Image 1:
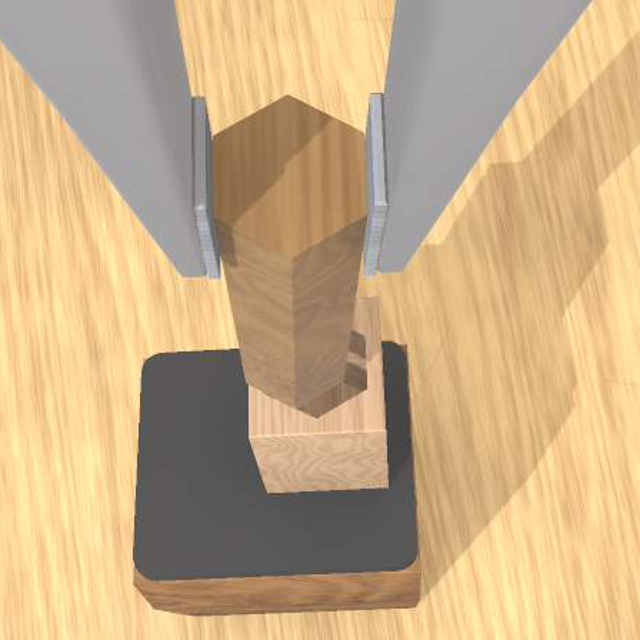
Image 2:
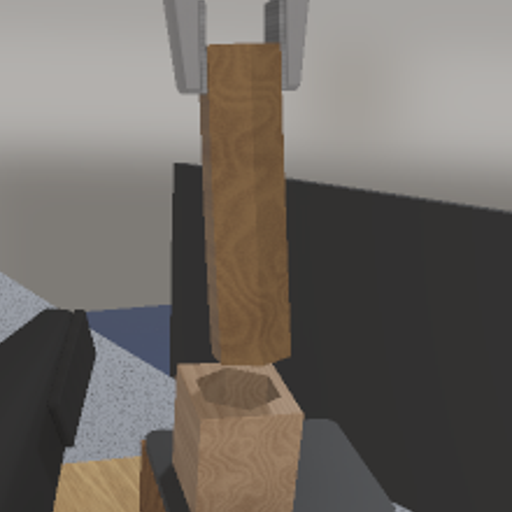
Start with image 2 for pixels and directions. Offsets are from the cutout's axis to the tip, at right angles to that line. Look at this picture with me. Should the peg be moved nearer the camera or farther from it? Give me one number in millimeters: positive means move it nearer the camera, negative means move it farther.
+3.6 mm

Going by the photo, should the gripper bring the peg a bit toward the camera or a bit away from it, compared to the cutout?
A bit toward the camera, 3.6 mm.

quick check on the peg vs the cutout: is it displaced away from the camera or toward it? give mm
away from the camera, 3.6 mm

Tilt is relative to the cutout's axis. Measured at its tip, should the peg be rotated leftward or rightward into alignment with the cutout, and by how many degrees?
Leftward, 8°

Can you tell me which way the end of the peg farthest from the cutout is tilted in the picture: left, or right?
Left

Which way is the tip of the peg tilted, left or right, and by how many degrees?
Right, 8 degrees

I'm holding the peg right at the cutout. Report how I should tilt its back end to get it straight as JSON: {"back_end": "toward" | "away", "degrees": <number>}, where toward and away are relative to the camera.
{"back_end": "toward", "degrees": 9}

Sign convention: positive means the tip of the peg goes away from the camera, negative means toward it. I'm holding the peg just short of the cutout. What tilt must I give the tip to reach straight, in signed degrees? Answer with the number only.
9

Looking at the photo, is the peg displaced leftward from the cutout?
No

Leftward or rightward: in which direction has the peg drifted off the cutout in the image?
Rightward

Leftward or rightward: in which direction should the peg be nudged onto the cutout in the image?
Leftward
